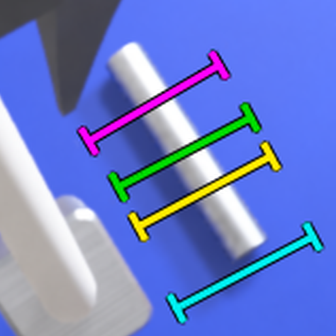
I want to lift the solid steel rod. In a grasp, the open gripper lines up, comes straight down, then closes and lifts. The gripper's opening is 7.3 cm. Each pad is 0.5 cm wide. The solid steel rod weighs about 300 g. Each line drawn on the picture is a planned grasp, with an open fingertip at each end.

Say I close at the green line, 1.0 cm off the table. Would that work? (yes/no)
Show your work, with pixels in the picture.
Open fingertips: (118, 187) and (250, 117)
Way in: clear.
The fingers overlap it by 1.1 cm from their tips.
Width at the pads: 2.0 cm
Once gripped, the pads press on it head-on.
Weight: about 300 g
Center of mass: (185, 151), 0.0 cm horizontally from the middle of where it's gripped
The pads can hold that.
Answer: yes
